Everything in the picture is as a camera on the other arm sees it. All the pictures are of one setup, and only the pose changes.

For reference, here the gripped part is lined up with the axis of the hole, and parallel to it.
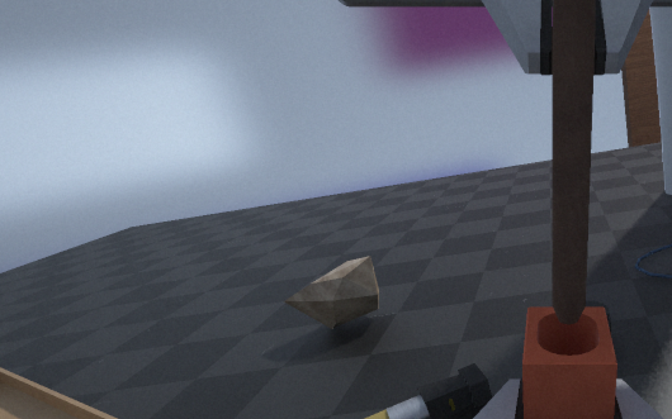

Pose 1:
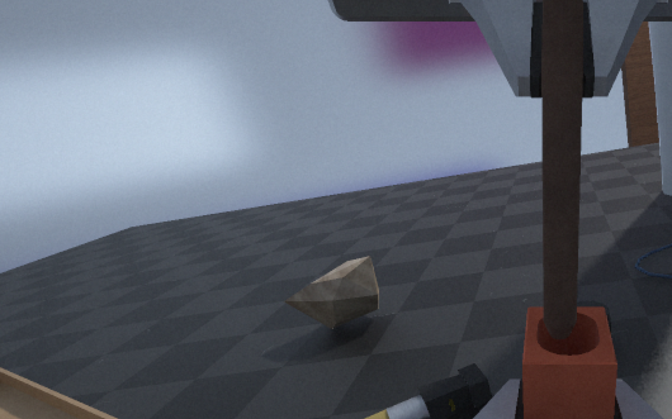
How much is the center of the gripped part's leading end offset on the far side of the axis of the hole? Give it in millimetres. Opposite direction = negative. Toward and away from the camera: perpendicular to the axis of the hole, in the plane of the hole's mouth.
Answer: 0.1
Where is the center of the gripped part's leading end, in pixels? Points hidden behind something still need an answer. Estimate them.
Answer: (559, 330)
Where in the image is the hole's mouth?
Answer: (567, 331)
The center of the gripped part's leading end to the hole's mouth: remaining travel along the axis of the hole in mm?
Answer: 0.2 mm
